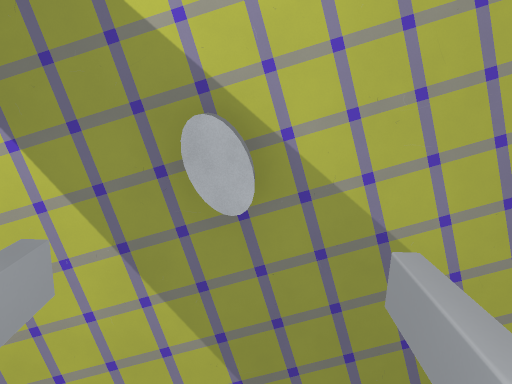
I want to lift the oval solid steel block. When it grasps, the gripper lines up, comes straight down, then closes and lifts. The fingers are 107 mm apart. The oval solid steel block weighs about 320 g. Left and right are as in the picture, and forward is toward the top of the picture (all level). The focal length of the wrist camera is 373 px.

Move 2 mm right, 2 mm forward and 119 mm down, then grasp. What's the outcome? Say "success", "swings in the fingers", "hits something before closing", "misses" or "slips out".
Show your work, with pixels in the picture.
Open fingertips: (156, 181) and (327, 187)
Their height above the table: 9 mm
Way in: clear.
The fingers overlap it by 13 mm from their tips.
Width at the pads: 39 mm
Once gripped, the pads press on it about 10° from head-on.
Weight: about 320 g
Center of mass: (220, 163), 14 mm horizontally from the middle of where it's gripped
The pads can hold that.
Answer: success

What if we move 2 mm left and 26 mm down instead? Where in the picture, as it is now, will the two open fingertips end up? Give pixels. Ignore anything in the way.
(83, 239) and (361, 248)
